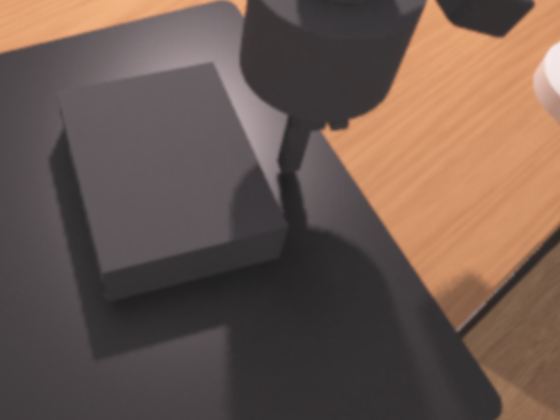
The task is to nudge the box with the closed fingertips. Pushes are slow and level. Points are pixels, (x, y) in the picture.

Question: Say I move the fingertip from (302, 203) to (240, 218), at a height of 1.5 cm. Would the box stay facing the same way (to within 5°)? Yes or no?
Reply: No
